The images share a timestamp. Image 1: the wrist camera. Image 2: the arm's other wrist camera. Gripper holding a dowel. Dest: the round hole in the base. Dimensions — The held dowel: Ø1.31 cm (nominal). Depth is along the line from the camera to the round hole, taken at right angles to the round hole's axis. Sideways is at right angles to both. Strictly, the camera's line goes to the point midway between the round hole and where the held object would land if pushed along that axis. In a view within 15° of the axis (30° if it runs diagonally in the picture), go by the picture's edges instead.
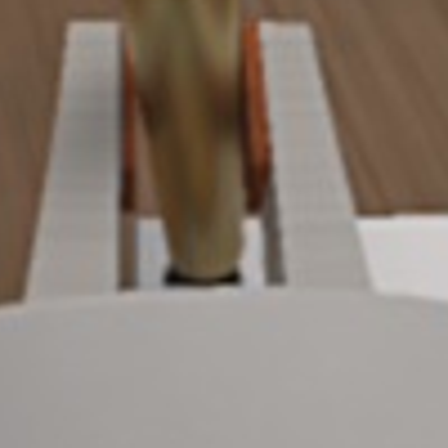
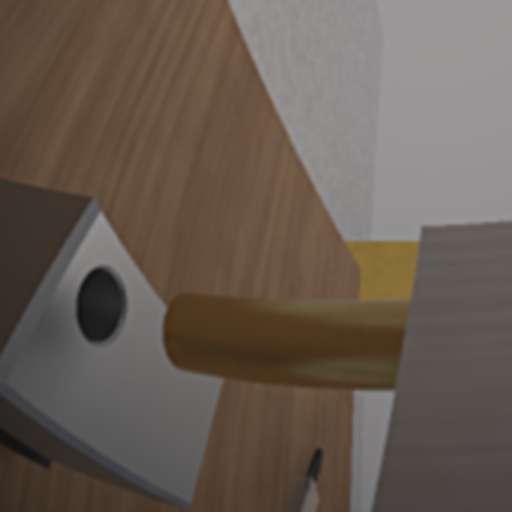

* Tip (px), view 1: (205, 243)
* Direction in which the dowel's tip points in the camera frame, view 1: [0.11, 0.59, 0.80]
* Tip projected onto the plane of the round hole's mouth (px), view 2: (98, 311)
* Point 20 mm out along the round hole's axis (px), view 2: (207, 329)
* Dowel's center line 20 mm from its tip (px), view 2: (309, 344)
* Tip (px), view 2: (187, 332)
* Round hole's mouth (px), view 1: (202, 278)
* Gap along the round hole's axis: 17.3 mm
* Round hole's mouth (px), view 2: (103, 306)
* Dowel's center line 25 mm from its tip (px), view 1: (197, 169)
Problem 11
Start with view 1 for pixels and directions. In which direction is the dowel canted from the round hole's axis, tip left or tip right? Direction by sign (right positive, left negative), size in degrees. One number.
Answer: +6
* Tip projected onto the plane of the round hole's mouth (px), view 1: (199, 286)
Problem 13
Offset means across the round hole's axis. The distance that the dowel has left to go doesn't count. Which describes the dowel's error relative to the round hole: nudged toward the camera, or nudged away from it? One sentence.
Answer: It's nudged toward the camera.
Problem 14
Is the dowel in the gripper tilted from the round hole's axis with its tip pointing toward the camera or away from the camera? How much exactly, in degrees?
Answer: Away, 2°
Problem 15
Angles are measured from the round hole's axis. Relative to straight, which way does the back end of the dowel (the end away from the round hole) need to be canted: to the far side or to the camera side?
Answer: Far side
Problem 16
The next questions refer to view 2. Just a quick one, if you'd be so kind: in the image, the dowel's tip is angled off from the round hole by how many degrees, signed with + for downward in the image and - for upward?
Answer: +2°
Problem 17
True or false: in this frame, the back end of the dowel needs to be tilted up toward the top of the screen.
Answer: False
